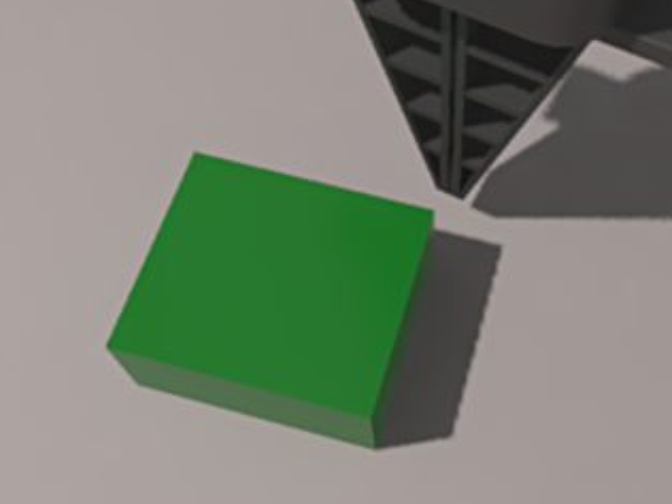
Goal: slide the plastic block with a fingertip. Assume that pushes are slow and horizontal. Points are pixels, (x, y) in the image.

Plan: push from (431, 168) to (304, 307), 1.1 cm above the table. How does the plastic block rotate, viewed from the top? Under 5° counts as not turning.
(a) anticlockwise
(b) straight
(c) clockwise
c
